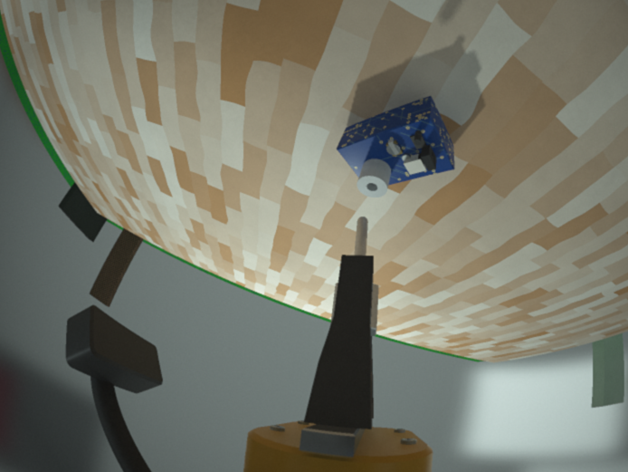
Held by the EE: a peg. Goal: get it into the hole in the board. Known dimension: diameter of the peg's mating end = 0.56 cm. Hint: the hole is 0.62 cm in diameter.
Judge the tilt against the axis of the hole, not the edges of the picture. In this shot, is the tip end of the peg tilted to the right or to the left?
It's tilted to the left.

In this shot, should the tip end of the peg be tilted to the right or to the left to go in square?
It should be tilted to the right.

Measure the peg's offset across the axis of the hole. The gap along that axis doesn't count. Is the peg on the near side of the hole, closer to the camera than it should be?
No

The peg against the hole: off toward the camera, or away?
away
